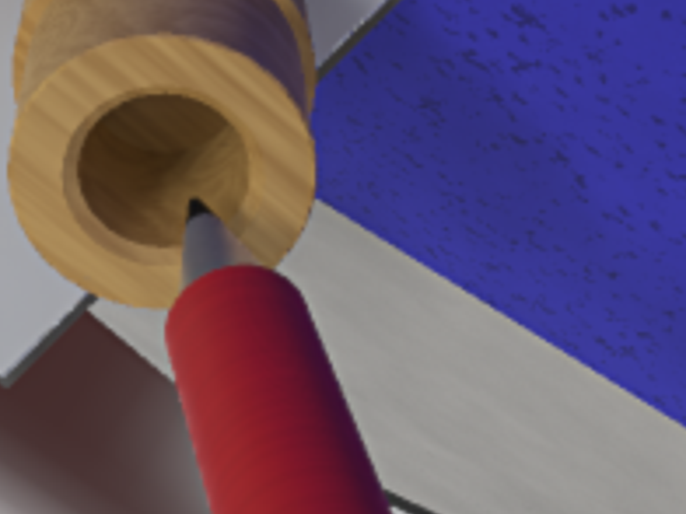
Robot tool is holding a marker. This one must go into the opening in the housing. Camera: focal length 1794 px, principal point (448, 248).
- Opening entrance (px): (164, 178)
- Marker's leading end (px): (194, 203)
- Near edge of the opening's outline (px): (163, 99)
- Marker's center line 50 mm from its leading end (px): (267, 416)
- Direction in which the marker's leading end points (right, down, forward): [-0.27, -0.48, 0.83]
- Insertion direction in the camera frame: [-0.13, -0.47, 0.87]
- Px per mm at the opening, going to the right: 7.8
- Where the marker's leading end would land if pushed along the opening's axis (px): (194, 199)
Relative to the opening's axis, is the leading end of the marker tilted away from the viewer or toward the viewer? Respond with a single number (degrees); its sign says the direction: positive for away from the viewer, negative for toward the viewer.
-1
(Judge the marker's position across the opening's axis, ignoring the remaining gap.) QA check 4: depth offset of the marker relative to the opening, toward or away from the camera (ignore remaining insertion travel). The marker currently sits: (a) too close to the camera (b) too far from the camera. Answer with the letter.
b
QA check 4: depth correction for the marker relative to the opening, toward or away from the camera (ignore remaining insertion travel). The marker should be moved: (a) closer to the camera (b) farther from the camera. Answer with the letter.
a
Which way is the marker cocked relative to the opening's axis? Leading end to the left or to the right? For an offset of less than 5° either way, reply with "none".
Left
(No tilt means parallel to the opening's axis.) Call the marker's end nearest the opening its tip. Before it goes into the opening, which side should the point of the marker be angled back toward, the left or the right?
It should be angled back toward the right.
